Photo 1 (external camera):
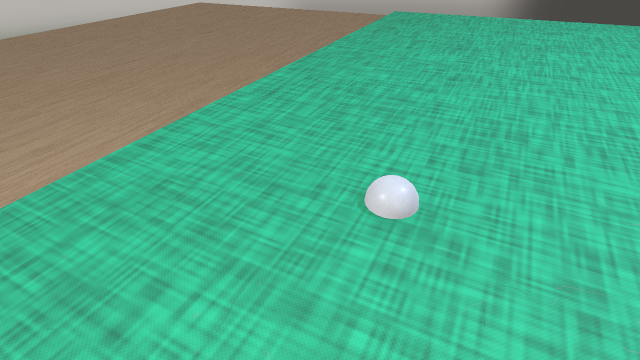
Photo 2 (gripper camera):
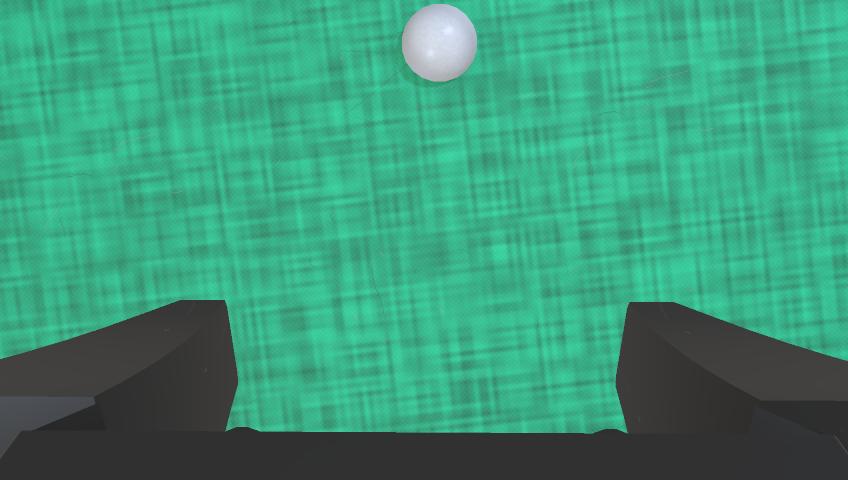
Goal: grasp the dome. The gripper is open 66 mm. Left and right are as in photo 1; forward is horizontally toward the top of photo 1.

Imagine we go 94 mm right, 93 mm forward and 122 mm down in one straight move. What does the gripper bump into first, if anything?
Nothing
